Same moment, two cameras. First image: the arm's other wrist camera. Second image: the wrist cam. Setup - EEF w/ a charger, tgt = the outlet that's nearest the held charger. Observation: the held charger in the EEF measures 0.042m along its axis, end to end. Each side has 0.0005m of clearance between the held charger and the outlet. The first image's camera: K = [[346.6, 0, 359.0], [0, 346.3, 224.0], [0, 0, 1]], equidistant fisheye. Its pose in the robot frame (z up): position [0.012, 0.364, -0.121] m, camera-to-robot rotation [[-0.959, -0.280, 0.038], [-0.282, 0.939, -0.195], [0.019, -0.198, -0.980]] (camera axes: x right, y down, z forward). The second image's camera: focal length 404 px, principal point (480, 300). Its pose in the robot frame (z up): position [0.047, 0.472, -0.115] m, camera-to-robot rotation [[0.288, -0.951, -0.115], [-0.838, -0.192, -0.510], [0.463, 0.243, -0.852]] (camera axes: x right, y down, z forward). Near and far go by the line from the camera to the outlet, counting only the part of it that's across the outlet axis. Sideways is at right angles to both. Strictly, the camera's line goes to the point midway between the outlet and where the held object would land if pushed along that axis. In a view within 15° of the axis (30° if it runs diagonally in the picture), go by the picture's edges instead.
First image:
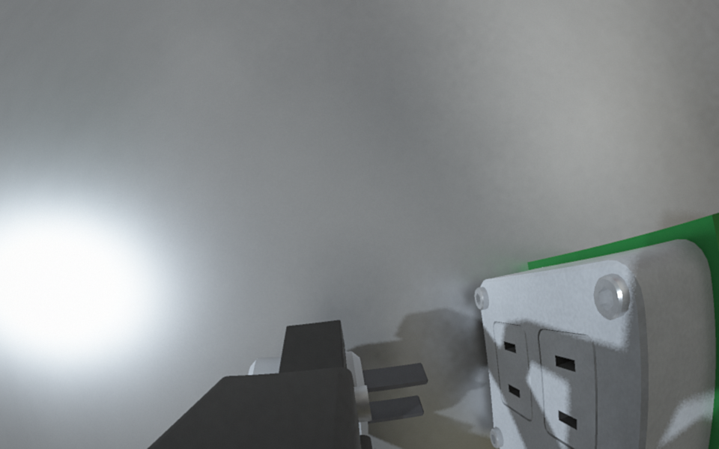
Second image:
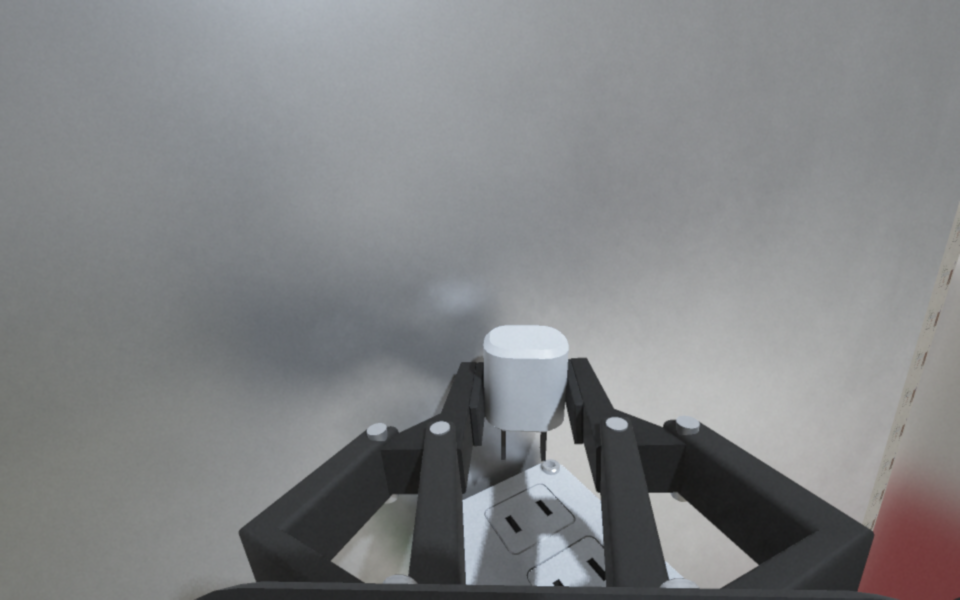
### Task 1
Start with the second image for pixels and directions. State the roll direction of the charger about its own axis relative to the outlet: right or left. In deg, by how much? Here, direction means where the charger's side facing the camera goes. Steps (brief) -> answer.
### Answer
Across its tip, its midline runs from (501, 453) to (544, 455)
Matched to the outlet, that would run from (504, 462) to (540, 447)
So it's rolled about 32° left
Final answer: 32 degrees left

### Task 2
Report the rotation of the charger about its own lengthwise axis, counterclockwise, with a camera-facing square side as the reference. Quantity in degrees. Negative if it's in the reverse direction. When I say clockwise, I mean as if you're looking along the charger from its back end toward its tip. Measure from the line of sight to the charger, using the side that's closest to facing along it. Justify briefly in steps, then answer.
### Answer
Across its tip, its midline runs from (501, 453) to (544, 455)
Square to the camera, that would run from (501, 453) to (545, 456)
So it's rolled about 2° counterclockwise
Final answer: 2

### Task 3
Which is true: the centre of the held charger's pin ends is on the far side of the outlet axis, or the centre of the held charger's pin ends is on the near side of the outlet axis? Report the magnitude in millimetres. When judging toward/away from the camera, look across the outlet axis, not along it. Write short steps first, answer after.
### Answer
The second image: tip at (523, 454), outlet at (528, 515)
The first image: tip at (423, 389), outlet at (512, 369)
Let g be the gap along the axis, d the offset away from the second image's camera, and s the offset to the right in the second image
s ≈ -0.7 mm
In the second image it looks 17.6 mm out along the axis: 0.68 g + 0.73 d = 17.6
In the first image it looks -0.3 mm across the axis (down is positive): -0.75 d - 0.66 s = -0.3
Solving: g = 24.8 mm, d = 1.0 mm
Final answer: 1.0 mm to the far side

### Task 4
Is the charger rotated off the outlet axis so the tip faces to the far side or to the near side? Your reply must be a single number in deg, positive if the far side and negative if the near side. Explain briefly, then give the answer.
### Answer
Tip at (523, 454)
30 mm back along its center line: (524, 374)
If it were straight, that would be at (517, 373)
The difference has a component of 1.1 px to the near side
At about 1.64 px/mm, that's 1.1 / 1.64 = 0.7 mm
Its back end leans asin(0.7 / 30) = 1° that way, so its tip points to the far side
Final answer: 1

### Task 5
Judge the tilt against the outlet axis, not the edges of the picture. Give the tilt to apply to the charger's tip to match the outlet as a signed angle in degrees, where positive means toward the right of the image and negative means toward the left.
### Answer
+4°
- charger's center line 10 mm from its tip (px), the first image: (384, 395)
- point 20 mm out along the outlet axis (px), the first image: (441, 387)
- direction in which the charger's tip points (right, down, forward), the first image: [0.99, -0.08, 0.09]
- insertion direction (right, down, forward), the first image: [0.99, -0.14, 0.05]
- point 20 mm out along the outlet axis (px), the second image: (525, 468)
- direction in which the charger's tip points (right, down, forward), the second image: [0.02, 0.94, 0.34]
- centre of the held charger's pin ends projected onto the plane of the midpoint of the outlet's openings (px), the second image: (526, 513)
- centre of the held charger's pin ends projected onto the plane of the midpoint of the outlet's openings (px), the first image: (510, 368)
